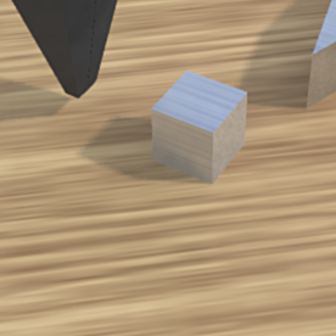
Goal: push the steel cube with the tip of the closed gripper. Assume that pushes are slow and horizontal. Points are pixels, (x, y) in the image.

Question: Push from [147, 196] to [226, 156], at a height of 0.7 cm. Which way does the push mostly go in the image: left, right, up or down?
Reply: right

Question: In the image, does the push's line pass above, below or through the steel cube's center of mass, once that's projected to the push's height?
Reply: Below it

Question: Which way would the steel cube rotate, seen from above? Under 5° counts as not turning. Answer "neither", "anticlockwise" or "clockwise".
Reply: anticlockwise
